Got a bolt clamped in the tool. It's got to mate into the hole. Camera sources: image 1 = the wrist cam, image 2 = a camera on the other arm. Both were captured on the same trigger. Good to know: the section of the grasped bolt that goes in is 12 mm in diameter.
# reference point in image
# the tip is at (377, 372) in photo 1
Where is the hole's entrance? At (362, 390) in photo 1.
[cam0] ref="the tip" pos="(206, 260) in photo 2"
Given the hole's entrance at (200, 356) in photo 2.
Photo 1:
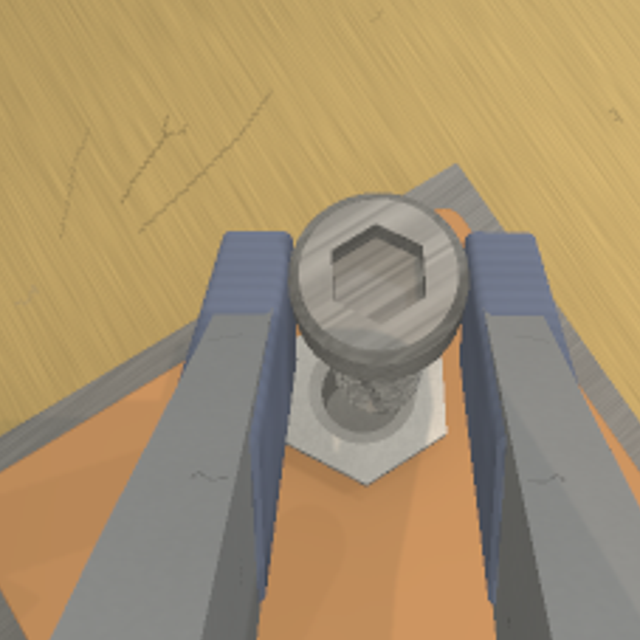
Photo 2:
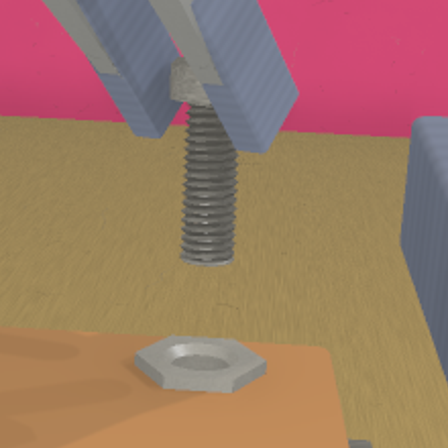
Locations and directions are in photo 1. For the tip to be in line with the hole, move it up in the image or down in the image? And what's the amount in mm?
2 mm up
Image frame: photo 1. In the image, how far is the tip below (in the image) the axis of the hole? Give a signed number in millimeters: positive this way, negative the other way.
2
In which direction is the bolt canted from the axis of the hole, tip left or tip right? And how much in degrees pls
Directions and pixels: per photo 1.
1° right
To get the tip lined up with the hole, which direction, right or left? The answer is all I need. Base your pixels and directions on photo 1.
left
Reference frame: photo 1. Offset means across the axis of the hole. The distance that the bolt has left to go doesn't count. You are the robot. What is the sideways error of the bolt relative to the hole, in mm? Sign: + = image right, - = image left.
+2 mm
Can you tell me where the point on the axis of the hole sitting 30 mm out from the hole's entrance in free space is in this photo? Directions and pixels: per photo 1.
(365, 345)
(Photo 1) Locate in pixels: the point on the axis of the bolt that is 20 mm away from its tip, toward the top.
(378, 333)
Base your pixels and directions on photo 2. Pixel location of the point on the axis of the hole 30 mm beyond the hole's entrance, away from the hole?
(207, 225)
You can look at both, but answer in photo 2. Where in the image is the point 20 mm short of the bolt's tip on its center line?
(210, 168)
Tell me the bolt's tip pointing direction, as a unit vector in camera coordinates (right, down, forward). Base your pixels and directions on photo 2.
[-0.04, 0.98, 0.18]
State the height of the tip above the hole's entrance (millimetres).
23
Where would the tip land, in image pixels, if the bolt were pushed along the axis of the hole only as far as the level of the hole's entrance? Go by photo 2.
(201, 361)
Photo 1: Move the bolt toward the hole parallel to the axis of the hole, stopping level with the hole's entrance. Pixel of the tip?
(374, 404)
